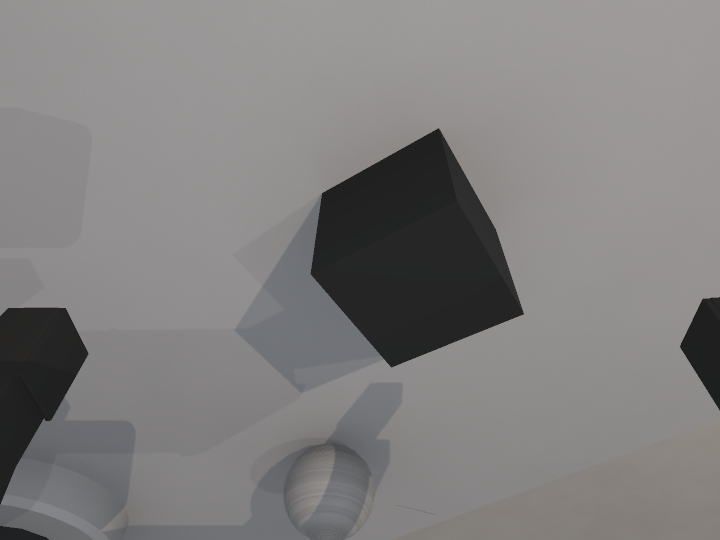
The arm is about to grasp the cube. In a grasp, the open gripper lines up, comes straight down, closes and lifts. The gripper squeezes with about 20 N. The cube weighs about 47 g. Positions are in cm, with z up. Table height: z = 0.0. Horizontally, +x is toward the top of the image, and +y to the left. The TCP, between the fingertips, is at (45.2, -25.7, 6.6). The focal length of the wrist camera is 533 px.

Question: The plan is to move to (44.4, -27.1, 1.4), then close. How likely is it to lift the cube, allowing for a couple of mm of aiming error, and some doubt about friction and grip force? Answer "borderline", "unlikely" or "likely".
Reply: borderline

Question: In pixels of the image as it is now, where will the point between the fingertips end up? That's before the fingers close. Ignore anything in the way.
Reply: (430, 208)
